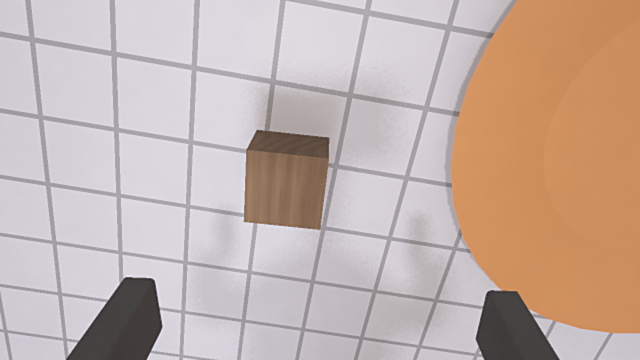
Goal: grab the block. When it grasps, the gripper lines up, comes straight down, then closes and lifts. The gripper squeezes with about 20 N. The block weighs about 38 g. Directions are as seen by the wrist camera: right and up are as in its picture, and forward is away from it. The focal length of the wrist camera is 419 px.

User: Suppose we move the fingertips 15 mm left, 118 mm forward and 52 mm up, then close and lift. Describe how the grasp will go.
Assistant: It's held firmly, and lifts cleanly.

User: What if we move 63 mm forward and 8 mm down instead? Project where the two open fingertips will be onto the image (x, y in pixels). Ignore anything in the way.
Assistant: [213, 280] and [425, 287]

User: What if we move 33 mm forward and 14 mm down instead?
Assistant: [194, 314] and [445, 324]
